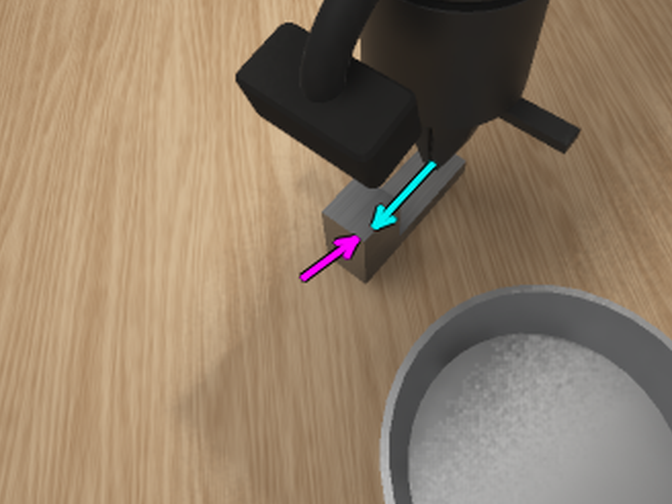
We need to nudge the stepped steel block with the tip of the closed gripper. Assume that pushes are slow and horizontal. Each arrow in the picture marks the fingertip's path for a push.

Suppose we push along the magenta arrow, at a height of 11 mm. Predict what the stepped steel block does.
It slides along with almost no turn.
